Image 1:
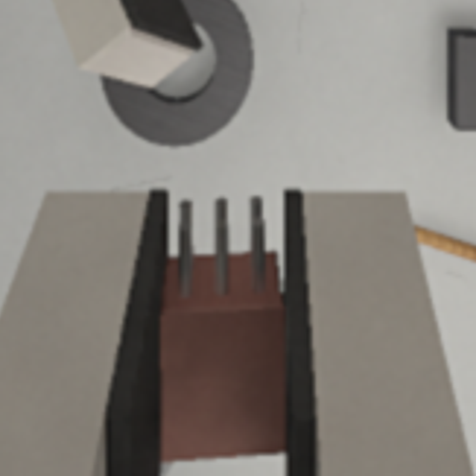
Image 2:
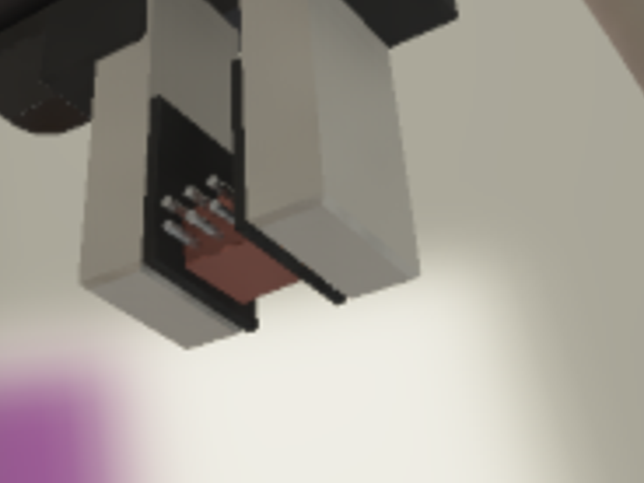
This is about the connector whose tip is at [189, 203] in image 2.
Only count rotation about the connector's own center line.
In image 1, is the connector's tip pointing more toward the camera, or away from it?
Toward
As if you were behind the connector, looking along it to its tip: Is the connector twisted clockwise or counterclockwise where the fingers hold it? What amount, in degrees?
Clockwise, 3°
